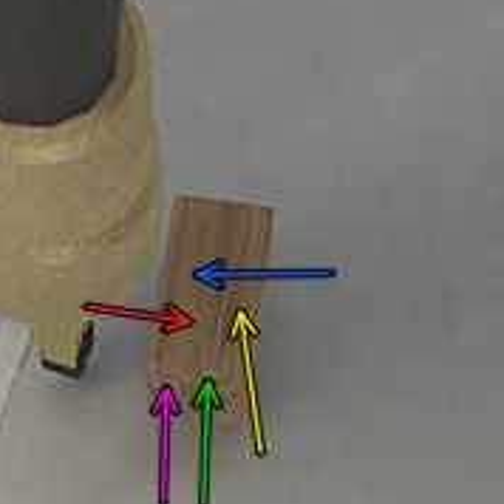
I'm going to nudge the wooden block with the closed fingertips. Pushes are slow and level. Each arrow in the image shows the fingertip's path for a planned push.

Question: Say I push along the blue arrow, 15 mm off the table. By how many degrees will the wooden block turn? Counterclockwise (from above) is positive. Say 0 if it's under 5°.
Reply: 41

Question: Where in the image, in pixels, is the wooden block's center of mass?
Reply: (210, 310)

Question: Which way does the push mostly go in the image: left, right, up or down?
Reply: left

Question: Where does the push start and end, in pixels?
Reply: From (331, 273) to (197, 274)
